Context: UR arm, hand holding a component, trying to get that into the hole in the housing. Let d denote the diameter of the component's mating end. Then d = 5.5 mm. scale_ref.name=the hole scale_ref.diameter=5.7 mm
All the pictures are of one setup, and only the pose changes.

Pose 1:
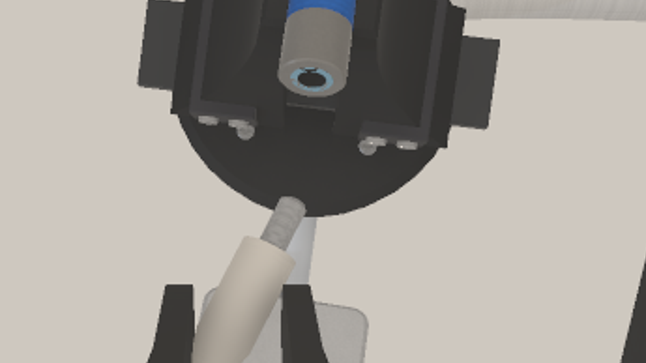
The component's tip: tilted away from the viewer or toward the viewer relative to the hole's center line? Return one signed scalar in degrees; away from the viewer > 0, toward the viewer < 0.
-7
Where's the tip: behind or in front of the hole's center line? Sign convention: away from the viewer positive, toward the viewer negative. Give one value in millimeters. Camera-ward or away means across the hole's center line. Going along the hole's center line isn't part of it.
4.0
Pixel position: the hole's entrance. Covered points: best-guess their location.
(311, 79)
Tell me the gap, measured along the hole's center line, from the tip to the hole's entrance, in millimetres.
24.7

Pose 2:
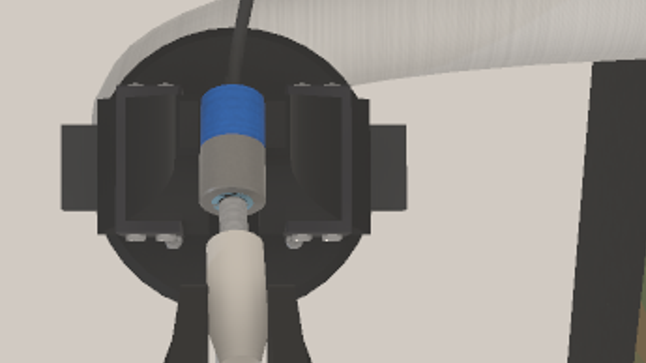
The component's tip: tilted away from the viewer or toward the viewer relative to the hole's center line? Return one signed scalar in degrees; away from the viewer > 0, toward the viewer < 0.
10
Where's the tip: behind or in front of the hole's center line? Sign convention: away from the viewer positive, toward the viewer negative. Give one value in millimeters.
-1.5
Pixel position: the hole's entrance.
(232, 202)
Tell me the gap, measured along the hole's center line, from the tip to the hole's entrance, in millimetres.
0.7

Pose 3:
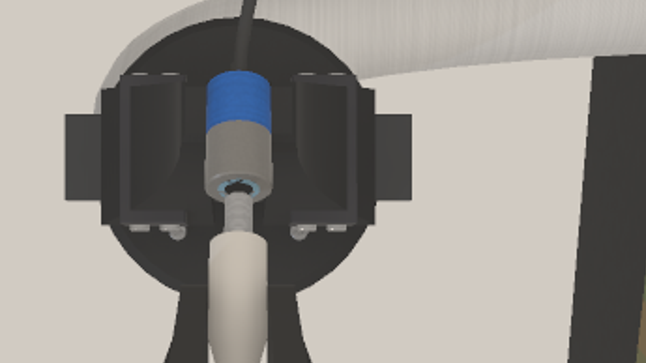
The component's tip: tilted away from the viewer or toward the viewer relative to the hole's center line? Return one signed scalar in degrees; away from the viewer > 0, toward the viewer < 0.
3
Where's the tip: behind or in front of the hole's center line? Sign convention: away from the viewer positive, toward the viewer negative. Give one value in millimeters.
-2.0
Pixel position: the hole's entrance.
(238, 189)
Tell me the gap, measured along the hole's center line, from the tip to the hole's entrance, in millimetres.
2.7

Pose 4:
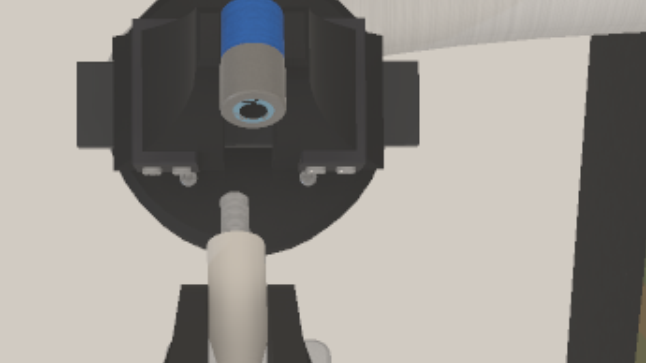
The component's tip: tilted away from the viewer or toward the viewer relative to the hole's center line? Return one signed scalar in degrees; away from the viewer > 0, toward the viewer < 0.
2
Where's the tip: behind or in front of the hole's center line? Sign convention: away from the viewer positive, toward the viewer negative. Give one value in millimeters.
1.4
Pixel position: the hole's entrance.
(253, 111)
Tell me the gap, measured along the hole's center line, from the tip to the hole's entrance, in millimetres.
19.1

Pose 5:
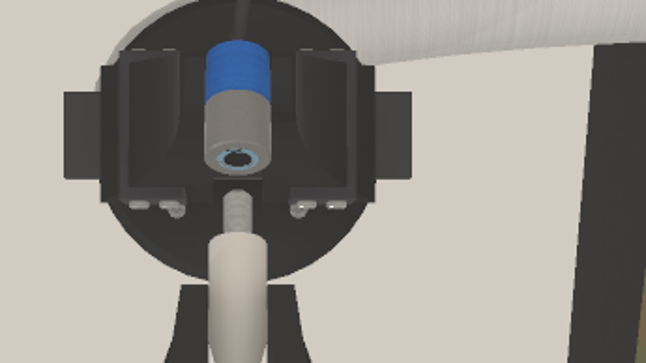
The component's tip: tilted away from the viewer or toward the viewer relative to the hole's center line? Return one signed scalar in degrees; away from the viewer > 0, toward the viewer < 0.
0
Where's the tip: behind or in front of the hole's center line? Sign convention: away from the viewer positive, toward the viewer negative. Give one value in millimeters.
0.0
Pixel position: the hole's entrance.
(237, 159)
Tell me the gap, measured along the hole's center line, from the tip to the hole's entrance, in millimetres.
7.9

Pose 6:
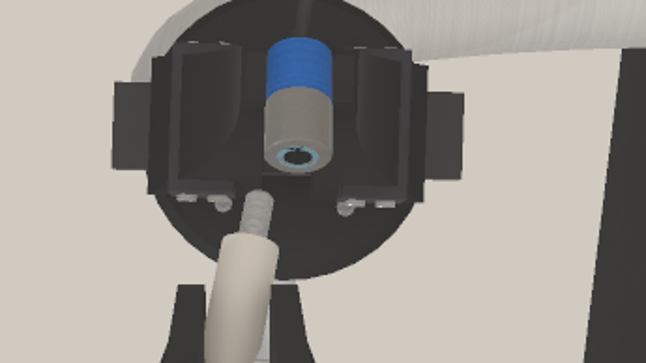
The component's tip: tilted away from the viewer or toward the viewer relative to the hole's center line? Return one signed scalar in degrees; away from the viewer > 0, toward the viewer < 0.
-2
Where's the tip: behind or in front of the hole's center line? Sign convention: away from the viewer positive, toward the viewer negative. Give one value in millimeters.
0.0
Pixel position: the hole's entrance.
(297, 157)
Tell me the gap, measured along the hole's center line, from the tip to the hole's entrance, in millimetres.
8.5

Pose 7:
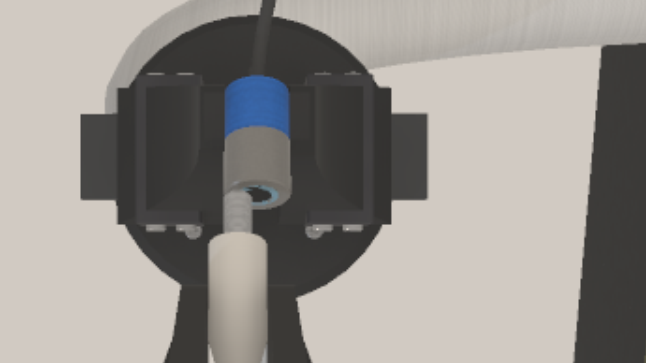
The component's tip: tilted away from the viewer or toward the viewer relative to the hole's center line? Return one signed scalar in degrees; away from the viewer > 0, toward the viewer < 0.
1
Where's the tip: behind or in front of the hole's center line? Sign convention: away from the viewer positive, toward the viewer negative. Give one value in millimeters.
-4.1
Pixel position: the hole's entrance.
(257, 195)
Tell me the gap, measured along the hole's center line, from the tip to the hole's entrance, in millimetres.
1.9

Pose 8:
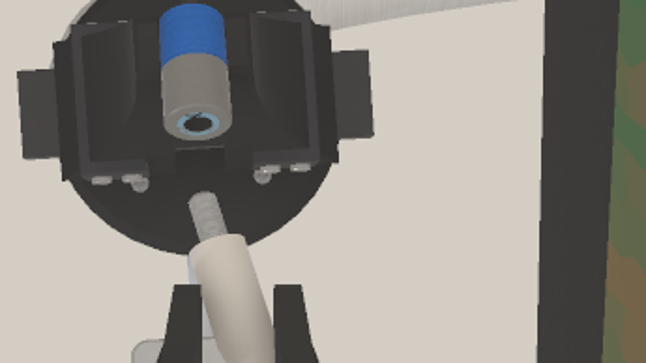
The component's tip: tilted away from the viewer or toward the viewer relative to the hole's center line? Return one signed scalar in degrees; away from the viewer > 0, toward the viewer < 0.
-3
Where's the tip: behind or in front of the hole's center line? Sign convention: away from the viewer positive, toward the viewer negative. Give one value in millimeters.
2.9
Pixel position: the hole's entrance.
(198, 124)
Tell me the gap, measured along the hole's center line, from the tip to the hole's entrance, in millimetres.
14.5
